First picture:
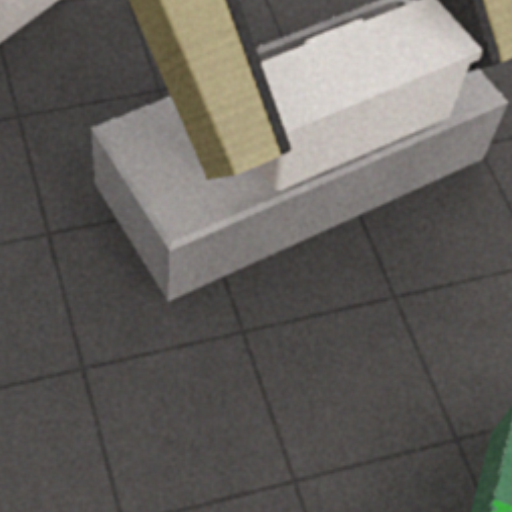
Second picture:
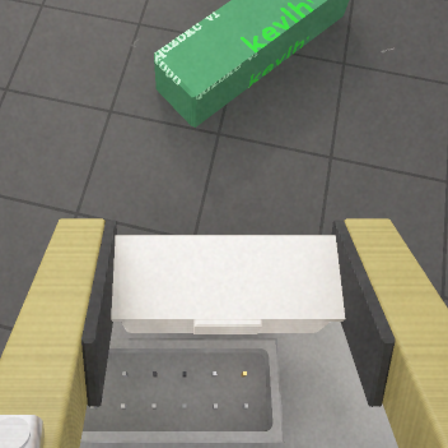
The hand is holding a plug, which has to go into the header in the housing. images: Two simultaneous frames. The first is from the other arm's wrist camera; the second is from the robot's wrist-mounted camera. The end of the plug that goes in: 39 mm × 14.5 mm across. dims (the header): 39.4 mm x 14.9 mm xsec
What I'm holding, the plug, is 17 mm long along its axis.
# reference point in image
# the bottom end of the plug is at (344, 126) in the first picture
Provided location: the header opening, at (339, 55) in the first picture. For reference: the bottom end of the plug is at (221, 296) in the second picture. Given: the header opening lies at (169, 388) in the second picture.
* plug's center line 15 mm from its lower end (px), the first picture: (359, 67)
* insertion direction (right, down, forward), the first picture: [-0.04, 0.48, 0.88]
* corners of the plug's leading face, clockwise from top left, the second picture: (126, 260), (313, 260), (321, 333), (123, 333)
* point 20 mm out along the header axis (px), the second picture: (166, 379)
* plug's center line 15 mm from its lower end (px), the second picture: (226, 278)
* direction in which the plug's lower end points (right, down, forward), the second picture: [0.00, 0.44, 0.90]
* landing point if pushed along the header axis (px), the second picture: (220, 298)
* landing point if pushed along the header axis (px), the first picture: (342, 135)
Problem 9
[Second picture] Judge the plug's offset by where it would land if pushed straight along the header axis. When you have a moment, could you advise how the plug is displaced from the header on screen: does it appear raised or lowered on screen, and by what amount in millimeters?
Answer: Raised, 17.2 mm
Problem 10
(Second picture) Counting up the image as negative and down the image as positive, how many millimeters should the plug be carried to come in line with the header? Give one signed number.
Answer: +17.2 mm
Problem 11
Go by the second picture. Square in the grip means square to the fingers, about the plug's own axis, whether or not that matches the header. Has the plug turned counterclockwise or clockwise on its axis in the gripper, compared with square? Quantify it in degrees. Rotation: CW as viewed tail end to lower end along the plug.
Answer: 0.0°
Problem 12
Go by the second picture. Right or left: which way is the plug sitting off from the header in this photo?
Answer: right
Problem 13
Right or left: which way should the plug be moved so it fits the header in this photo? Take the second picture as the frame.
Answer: left
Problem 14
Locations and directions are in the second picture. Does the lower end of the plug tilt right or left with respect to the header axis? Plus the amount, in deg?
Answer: 0.0°
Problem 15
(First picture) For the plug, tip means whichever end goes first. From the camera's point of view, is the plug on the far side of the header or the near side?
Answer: The near side
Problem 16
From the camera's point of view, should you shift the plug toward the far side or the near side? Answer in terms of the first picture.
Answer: The far side
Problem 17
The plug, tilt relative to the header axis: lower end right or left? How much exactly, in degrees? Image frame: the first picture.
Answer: 0.0°
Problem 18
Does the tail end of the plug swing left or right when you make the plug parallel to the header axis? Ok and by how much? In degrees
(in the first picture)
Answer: 0.0°
